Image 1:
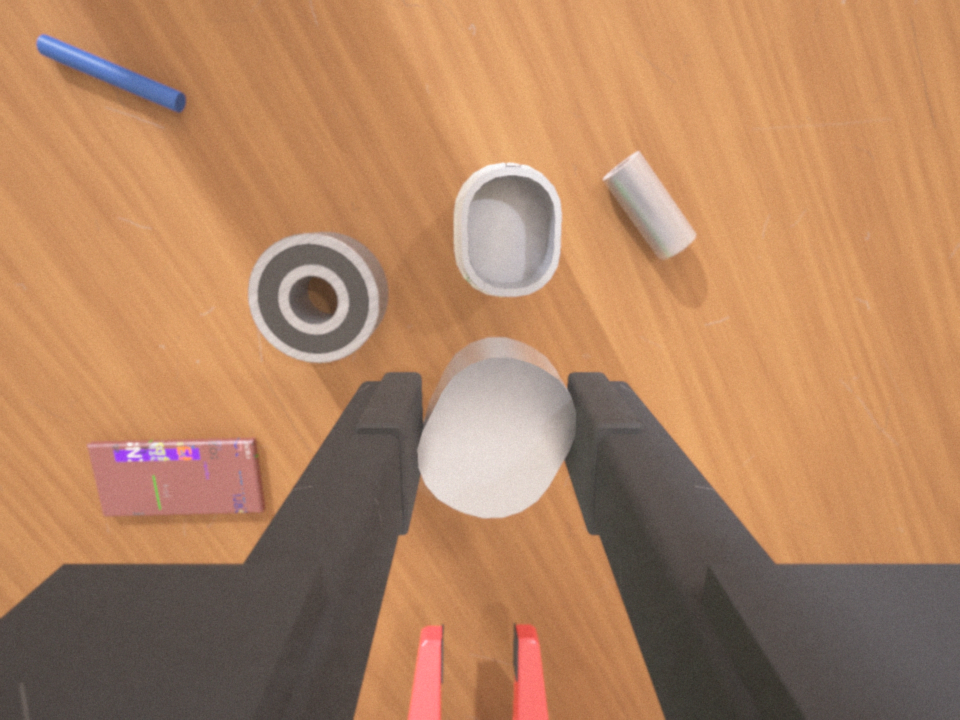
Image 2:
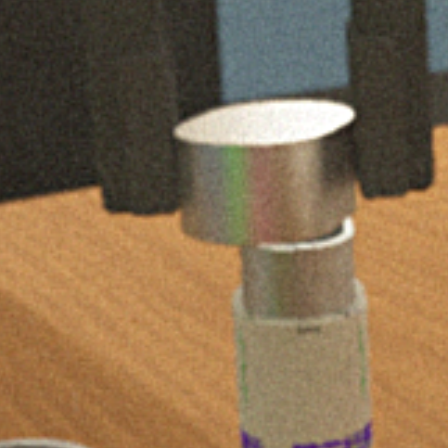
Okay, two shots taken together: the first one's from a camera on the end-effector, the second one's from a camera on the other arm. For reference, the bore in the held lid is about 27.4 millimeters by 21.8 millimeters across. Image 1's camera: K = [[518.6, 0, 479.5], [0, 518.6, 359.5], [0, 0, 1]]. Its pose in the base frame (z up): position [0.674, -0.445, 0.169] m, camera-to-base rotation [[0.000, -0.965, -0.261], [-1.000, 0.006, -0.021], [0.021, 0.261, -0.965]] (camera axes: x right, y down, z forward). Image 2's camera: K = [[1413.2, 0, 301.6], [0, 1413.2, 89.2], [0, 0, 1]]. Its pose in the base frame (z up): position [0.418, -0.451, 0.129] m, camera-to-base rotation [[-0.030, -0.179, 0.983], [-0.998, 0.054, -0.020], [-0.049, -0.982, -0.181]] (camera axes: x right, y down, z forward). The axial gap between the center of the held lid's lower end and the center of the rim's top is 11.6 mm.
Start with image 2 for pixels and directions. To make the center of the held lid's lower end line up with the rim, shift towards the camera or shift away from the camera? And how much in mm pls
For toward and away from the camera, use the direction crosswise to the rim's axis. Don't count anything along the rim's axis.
34.9 mm away
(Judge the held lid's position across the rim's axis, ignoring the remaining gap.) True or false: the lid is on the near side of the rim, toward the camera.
True
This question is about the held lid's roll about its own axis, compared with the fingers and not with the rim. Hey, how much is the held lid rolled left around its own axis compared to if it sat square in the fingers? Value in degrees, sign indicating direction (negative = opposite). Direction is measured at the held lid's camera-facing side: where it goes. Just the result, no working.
26
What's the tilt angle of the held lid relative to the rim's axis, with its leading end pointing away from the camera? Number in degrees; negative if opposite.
0
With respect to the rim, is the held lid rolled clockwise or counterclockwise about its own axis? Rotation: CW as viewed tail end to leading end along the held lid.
Clockwise
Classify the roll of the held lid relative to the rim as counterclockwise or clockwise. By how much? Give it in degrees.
26° clockwise
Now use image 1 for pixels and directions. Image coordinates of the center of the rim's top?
(511, 233)
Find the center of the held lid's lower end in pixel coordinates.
(492, 409)
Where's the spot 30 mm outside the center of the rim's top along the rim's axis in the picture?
(526, 238)
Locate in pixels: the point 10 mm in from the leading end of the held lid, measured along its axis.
(495, 428)
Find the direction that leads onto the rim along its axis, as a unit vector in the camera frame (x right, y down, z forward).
[-0.02, -0.26, 0.97]
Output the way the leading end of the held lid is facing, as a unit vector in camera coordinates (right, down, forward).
[-0.02, -0.26, 0.97]
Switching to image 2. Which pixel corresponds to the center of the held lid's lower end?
(270, 219)
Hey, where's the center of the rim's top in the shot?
(295, 227)
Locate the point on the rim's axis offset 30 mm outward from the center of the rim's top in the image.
(287, 68)
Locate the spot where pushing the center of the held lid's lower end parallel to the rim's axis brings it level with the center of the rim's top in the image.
(274, 288)
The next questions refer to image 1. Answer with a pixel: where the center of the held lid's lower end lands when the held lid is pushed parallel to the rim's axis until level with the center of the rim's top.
(490, 391)
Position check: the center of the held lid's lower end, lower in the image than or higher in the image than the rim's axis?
Lower
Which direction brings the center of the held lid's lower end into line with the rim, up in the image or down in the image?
Up
